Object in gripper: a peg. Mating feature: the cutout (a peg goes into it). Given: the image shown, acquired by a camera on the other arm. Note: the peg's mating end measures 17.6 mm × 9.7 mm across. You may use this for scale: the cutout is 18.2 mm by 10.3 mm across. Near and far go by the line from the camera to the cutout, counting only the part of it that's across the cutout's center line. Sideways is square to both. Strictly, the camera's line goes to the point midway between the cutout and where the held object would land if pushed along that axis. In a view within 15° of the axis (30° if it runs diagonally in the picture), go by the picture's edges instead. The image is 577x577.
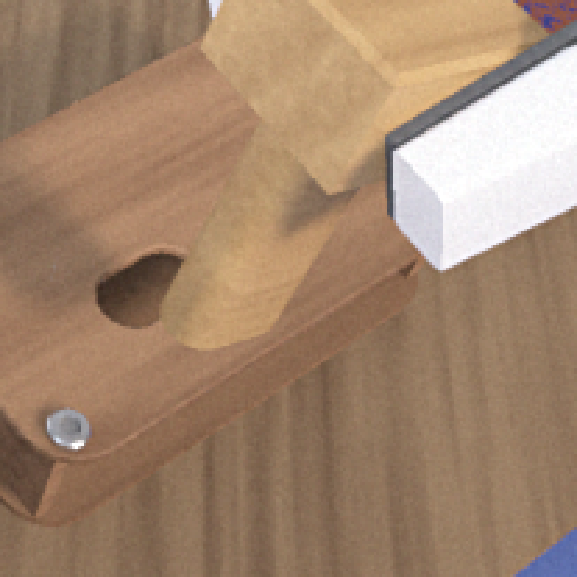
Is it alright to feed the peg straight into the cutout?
Not yet. Tilt the peg's top 4 degrees left and 9 degrees to the near side, pivoting on its bottom. Twist it 10 degrees counterclockwise, as seen from its top. Move the peg 10.1 mm left and 13.2 mm to the far side. Then guide it straight in.

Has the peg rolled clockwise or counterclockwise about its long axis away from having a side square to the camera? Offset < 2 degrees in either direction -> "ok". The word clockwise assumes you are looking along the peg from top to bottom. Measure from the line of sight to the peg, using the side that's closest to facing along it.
clockwise
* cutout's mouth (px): [149, 285]
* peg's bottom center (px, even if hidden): [216, 316]
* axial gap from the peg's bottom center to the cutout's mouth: 17.5 mm
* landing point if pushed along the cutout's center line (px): [186, 380]
